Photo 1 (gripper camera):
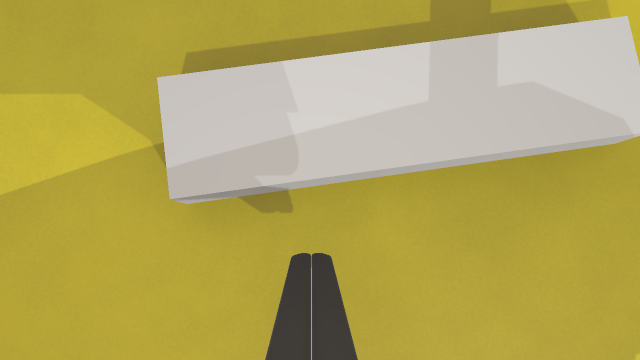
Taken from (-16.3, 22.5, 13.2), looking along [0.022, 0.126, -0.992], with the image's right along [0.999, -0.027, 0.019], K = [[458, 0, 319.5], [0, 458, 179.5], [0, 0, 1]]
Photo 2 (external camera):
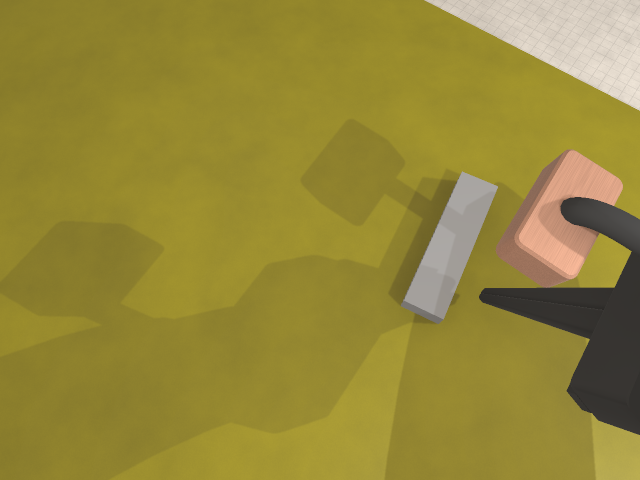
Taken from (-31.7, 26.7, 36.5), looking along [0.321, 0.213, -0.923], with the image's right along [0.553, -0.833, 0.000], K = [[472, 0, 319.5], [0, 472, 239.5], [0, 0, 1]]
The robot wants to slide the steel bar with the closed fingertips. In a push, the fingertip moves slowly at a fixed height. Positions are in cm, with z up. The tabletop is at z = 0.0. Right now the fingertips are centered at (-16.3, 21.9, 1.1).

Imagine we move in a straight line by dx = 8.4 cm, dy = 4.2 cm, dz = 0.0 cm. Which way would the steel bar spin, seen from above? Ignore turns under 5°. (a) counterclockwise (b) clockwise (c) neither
a
